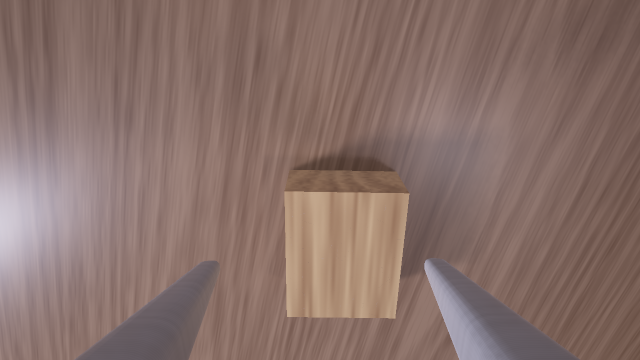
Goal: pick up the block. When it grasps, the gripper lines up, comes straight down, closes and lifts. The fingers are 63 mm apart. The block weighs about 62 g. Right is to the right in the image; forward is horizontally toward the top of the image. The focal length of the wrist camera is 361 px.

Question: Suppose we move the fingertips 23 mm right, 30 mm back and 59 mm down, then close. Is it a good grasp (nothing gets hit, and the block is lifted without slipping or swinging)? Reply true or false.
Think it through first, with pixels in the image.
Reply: Open fingertips: (304, 249) and (432, 247)
Their height above the table: 18 mm
Way in: a finger hits the block at (294, 257).
Answer: false
